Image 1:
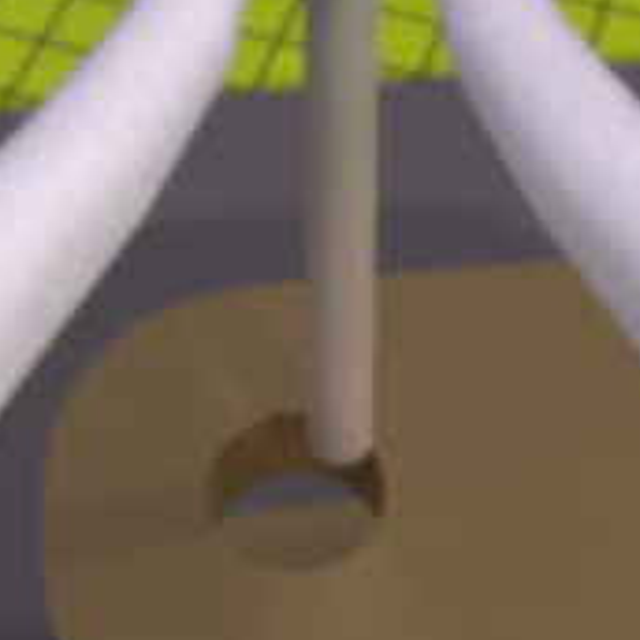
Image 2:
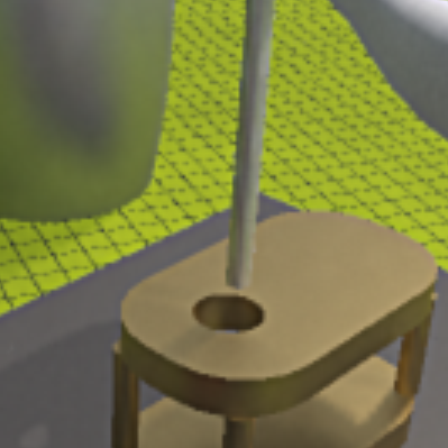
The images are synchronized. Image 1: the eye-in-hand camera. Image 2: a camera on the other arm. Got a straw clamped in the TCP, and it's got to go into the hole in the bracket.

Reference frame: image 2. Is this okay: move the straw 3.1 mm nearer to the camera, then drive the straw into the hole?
Yes. It's already straight, so go ahead.
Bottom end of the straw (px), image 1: (340, 436)
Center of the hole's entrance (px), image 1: (296, 490)
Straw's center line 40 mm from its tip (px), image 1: (340, 29)
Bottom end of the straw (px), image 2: (238, 282)
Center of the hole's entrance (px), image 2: (228, 312)
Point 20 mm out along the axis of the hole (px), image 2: (236, 210)
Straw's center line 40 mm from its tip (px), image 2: (255, 62)
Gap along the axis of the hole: 4.4 mm
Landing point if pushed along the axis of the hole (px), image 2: (236, 304)
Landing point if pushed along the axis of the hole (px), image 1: (340, 473)
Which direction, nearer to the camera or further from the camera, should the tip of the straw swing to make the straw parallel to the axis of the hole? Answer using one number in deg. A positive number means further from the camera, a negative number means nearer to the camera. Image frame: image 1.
0
